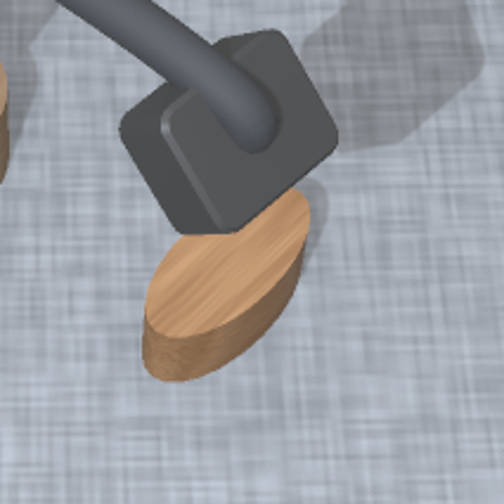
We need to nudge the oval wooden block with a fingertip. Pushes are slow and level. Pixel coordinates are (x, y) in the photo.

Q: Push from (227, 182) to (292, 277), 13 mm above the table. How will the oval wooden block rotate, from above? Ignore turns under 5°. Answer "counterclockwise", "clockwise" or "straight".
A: clockwise
